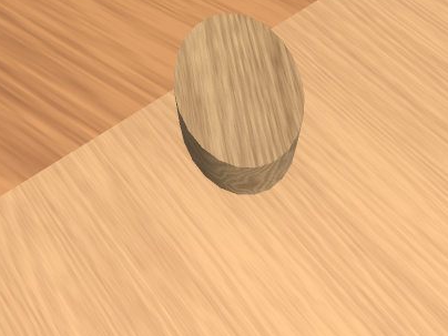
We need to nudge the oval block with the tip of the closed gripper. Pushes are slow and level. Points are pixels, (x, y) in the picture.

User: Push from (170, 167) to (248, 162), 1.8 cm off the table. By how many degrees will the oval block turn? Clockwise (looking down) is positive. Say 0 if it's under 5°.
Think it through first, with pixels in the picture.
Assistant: In the picture, it goes mostly right.
The center of mass is at (237, 99).
The push's line passes below the center of mass.
Pushing right, below the center of mass, turns it counterclockwise.
Answer: -21
